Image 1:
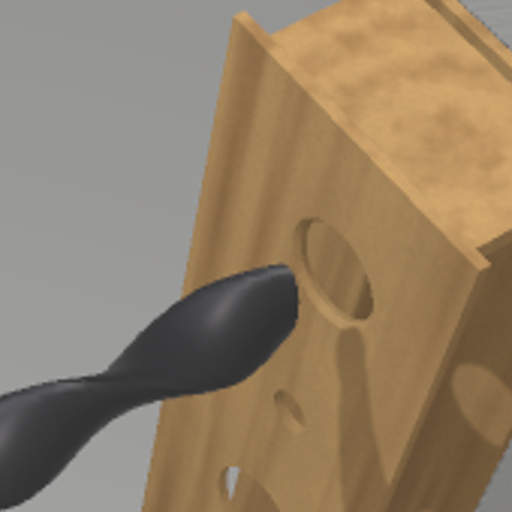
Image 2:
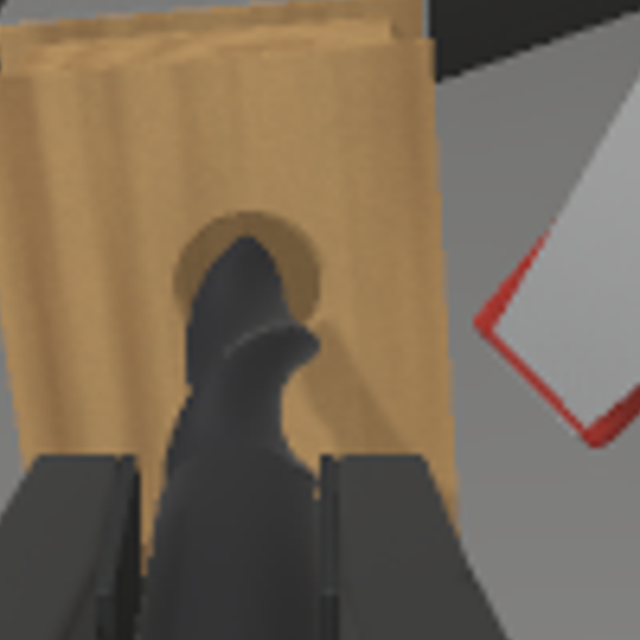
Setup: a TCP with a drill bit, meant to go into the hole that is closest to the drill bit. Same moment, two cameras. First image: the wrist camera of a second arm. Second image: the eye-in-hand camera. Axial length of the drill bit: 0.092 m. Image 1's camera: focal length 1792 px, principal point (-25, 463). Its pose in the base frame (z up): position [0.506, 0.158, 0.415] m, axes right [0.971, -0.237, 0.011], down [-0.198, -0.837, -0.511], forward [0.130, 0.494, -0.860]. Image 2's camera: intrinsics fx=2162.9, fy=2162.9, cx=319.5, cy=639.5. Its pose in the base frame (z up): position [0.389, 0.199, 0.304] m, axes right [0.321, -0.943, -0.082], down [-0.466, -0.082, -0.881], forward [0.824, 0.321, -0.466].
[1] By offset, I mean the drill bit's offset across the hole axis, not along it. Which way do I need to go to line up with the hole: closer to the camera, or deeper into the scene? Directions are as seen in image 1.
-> Deeper into the scene.
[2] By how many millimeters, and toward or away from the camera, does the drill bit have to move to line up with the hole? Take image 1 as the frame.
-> 2.2 mm away from the camera.
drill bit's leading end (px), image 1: (283, 300)
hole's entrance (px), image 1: (331, 275)
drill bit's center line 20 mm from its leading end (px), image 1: (151, 372)
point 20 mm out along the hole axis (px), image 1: (203, 344)
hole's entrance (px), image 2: (251, 287)
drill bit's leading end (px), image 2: (256, 296)
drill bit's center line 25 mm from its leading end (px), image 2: (249, 390)
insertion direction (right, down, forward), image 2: [0.00, -0.47, 0.88]
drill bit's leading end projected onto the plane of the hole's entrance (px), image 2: (258, 268)
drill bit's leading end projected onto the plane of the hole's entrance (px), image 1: (339, 270)
